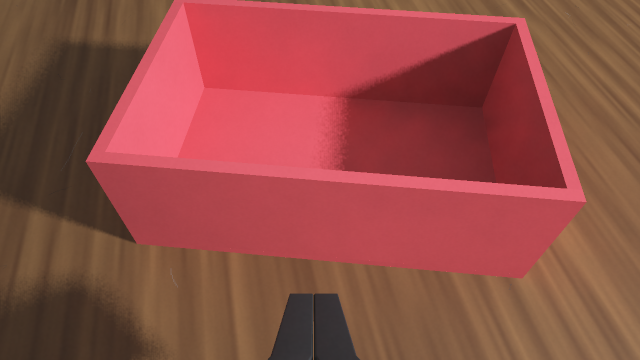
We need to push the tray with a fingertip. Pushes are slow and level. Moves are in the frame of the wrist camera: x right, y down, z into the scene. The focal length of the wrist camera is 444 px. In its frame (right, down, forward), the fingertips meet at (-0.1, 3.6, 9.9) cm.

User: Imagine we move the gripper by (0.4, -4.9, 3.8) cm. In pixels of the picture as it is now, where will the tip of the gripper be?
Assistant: (329, 138)

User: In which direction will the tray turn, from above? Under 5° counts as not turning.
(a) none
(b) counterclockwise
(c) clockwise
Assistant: a
